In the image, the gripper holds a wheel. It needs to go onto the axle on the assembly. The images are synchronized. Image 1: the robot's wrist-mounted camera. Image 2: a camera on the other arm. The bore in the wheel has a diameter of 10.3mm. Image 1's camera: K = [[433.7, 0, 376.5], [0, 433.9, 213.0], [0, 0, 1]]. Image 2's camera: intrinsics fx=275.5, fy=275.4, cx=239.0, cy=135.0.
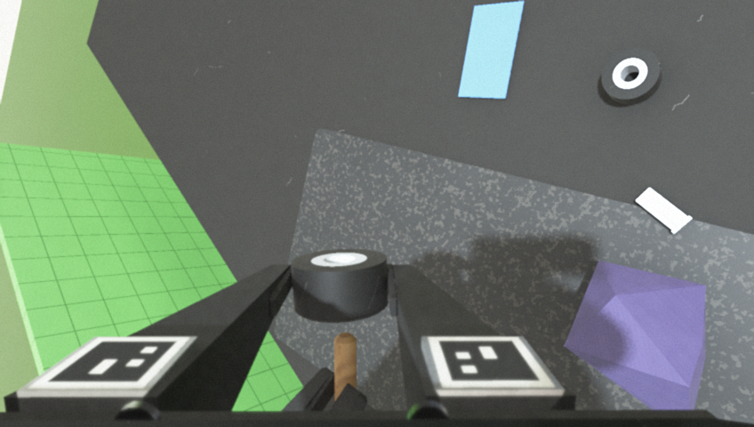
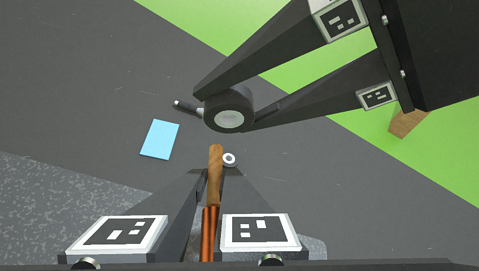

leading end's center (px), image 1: (341, 305)
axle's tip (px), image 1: (345, 334)
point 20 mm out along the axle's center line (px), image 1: (344, 280)
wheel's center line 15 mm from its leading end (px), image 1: (339, 261)
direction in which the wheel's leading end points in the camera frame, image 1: [0.04, 0.99, 0.13]
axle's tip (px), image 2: (216, 145)
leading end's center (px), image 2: (229, 119)
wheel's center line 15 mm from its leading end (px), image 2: (228, 100)
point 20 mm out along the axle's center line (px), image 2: (217, 119)
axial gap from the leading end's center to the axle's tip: 14.2 mm
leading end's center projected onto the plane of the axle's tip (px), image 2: (229, 139)
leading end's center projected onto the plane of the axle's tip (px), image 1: (341, 347)

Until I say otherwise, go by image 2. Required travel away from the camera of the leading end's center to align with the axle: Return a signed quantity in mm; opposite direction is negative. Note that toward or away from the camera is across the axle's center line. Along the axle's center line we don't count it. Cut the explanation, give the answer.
6.8

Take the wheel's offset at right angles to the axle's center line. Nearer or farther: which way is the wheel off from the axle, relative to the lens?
Nearer

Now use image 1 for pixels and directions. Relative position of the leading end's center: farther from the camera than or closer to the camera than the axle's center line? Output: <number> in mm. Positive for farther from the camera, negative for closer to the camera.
-10.0
